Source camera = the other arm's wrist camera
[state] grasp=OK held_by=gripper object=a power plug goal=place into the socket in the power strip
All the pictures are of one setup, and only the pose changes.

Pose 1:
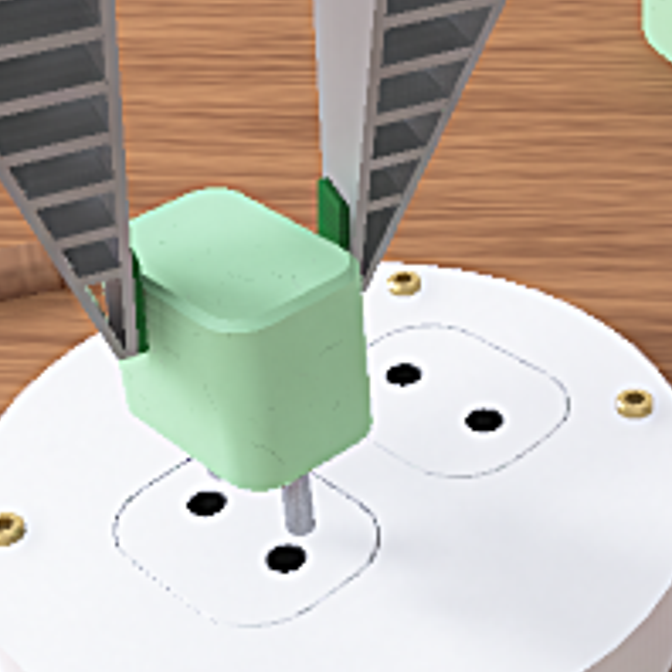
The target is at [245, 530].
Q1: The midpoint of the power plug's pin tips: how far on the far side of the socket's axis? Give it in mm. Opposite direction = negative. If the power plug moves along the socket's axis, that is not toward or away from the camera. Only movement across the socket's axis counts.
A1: -5
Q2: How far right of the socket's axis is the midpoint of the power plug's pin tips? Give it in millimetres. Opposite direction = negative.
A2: 3
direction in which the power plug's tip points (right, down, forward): [0.06, 0.76, 0.65]

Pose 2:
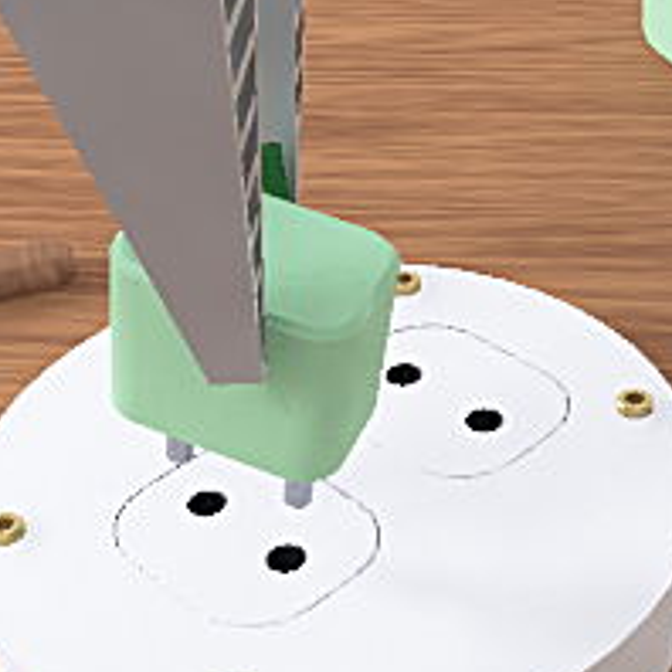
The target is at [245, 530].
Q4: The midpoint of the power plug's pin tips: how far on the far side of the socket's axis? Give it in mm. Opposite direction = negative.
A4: -4
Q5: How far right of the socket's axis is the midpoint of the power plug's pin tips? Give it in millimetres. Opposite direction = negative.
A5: 0
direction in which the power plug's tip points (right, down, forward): [-0.13, 0.67, 0.73]

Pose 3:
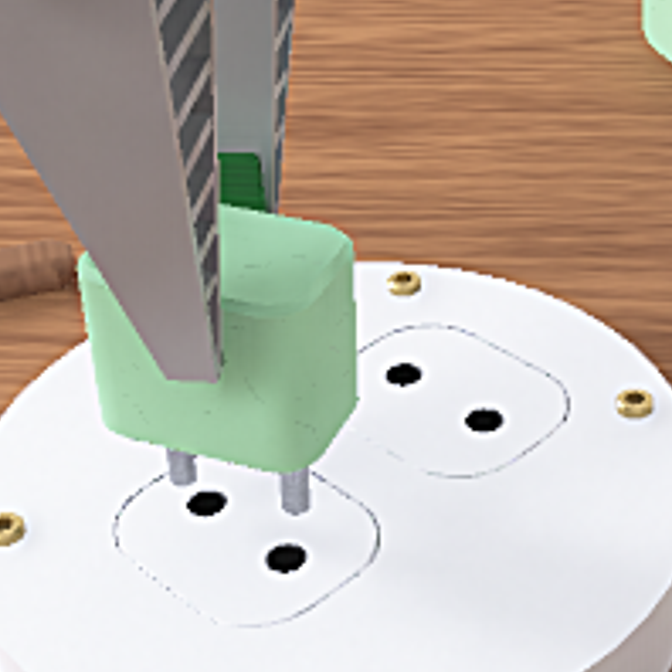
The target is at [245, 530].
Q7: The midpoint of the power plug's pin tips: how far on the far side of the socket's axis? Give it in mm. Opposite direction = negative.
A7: 0
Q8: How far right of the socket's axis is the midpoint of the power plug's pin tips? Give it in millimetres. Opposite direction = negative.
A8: 0
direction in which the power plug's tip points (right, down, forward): [0.01, 0.76, 0.65]

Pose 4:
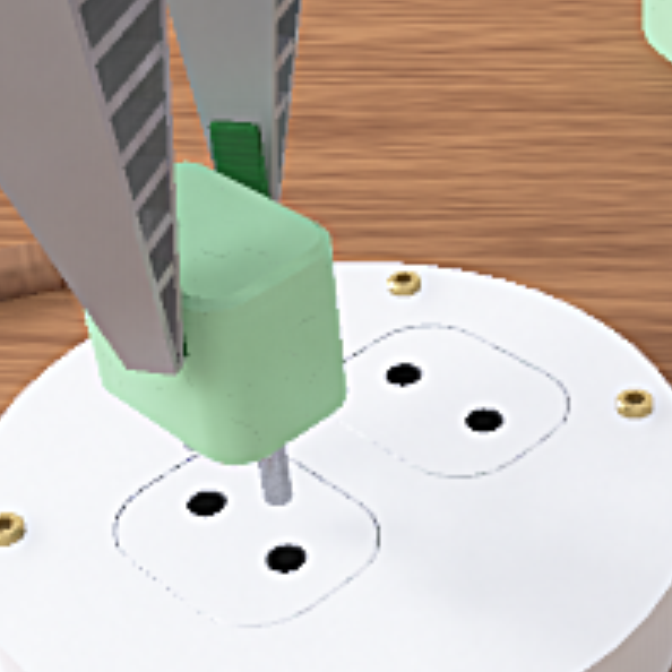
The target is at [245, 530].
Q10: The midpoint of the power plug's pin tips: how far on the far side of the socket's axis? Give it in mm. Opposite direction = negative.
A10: 0
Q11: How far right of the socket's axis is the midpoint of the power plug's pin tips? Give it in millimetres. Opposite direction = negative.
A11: 0
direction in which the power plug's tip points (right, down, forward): [0.07, 0.73, 0.68]

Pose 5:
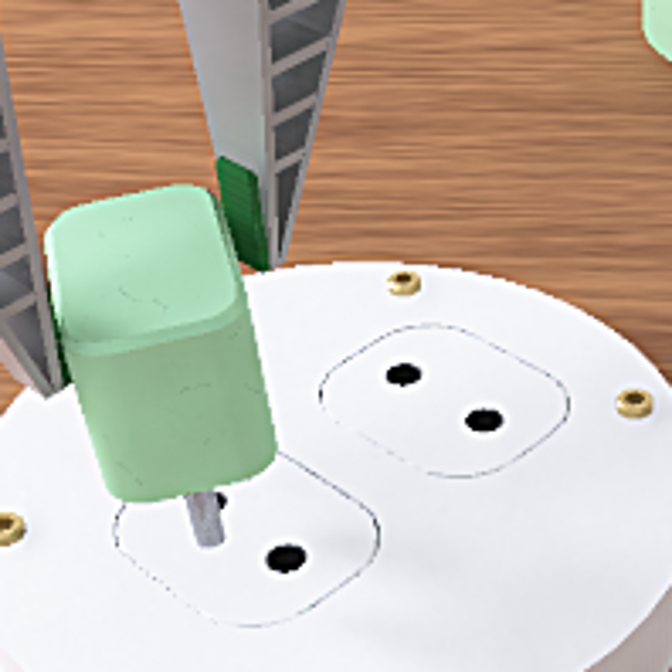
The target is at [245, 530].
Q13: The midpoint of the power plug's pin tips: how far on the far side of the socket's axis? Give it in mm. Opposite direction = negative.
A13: -4
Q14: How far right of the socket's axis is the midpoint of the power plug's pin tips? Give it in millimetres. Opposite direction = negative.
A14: -6
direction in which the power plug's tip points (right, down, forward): [0.10, 0.71, 0.70]

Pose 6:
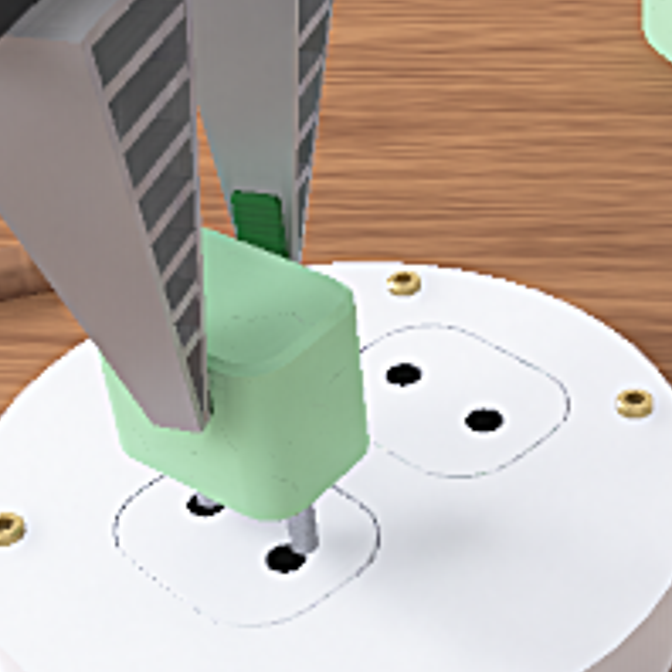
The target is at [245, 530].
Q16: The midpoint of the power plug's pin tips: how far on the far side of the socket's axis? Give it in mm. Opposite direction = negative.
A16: -2
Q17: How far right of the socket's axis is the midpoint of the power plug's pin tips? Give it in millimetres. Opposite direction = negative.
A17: 2
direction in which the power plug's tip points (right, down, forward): [0.07, 0.73, 0.68]

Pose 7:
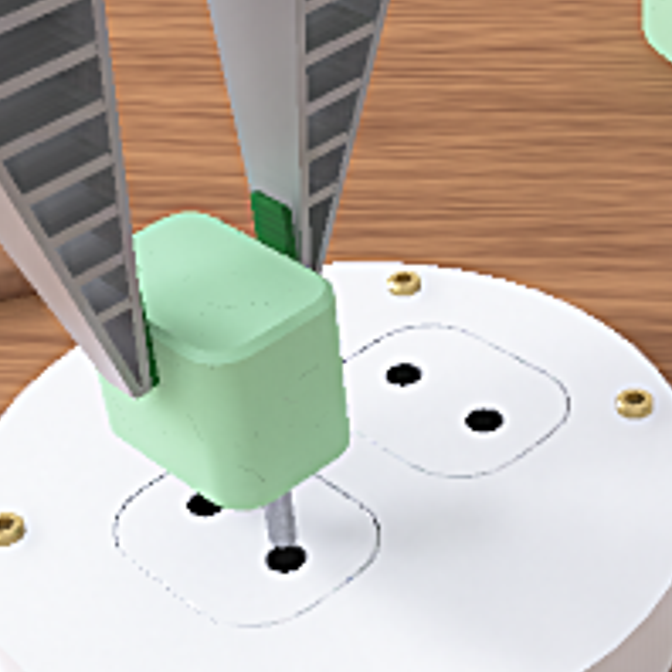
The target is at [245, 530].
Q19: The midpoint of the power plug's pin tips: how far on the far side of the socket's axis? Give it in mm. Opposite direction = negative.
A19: 0
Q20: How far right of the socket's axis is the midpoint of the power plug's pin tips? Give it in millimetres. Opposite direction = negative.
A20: 0
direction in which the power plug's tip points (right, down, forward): [0.07, 0.73, 0.68]

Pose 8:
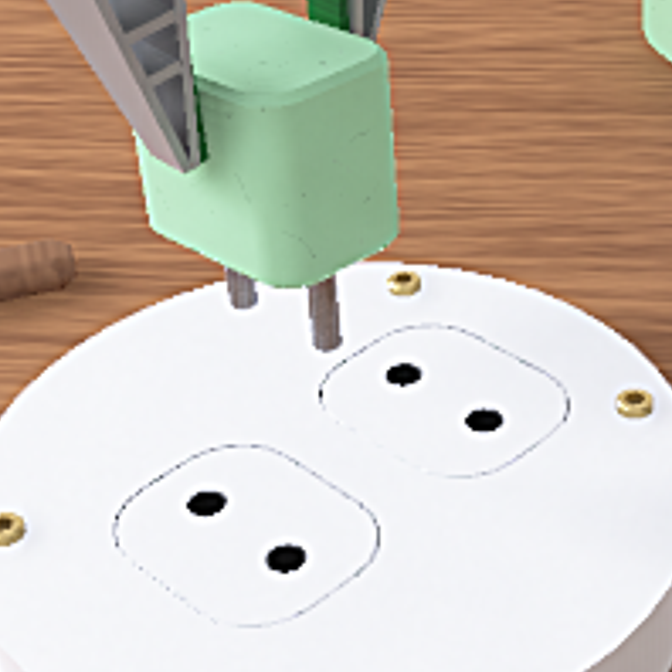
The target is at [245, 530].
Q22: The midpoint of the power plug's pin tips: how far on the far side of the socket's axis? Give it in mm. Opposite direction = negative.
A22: 12
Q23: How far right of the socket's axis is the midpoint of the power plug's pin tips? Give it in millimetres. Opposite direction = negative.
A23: 11
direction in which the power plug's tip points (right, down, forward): [0.06, 0.79, 0.61]
